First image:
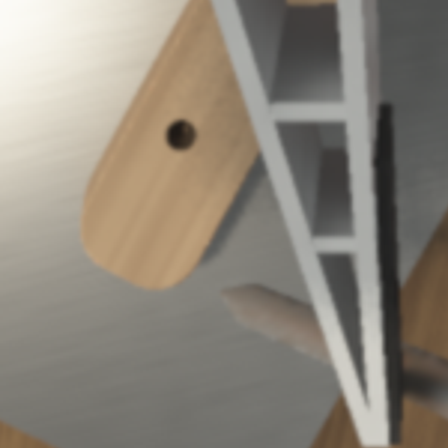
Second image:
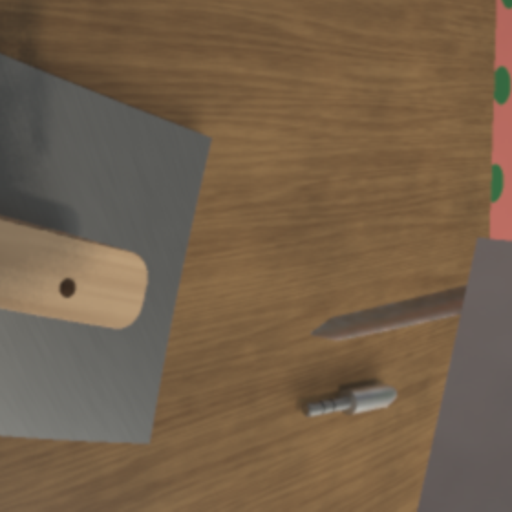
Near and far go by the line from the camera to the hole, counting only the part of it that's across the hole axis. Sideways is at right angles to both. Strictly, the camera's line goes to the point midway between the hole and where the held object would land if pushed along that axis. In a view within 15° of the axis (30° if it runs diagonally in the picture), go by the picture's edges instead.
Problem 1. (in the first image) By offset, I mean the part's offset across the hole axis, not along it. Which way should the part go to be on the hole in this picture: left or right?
left
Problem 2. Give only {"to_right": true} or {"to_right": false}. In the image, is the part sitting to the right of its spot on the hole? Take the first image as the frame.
{"to_right": true}
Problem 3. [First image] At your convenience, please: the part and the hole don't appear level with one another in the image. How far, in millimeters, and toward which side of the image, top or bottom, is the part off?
Toward the bottom, 11.3 mm
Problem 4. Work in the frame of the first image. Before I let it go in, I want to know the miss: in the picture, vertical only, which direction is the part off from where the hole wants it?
Down
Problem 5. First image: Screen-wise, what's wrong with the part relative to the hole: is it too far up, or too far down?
It's too far down on the screen.
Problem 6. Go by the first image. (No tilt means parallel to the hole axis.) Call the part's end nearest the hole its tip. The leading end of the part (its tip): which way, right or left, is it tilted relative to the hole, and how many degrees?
Left, 21.1°
